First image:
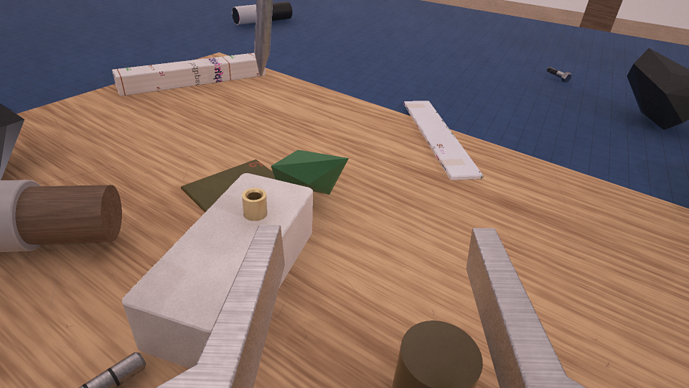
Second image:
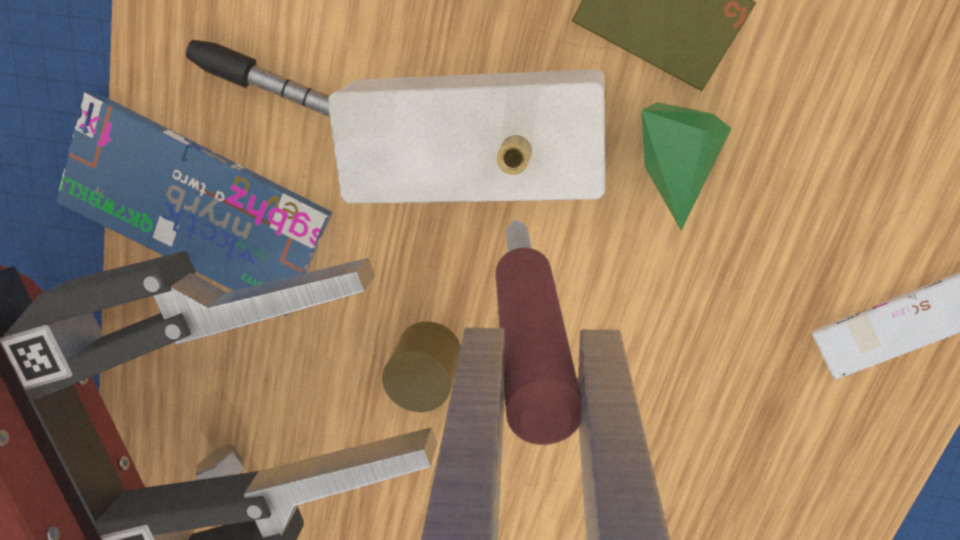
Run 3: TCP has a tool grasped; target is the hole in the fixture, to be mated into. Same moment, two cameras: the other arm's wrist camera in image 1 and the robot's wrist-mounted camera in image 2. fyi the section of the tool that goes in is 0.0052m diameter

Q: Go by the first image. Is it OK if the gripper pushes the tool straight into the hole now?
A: No. Swing the tool's back end 6° to the left and 7° toward the viewer, pivoting on its tip. Move the tool 4.9 mm to the left and 3.9 mm toward the viewer. Then slide it straight in.
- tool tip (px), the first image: (260, 75)
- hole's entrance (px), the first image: (254, 194)
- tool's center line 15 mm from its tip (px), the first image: (263, 29)
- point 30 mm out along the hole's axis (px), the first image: (249, 125)
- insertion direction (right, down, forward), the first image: [-0.06, 0.81, 0.58]
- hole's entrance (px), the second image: (512, 159)
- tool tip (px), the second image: (515, 220)
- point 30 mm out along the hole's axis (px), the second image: (499, 189)
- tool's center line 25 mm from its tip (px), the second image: (521, 263)
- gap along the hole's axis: 46.7 mm
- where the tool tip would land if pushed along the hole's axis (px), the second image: (532, 166)
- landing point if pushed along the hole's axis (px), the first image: (266, 188)
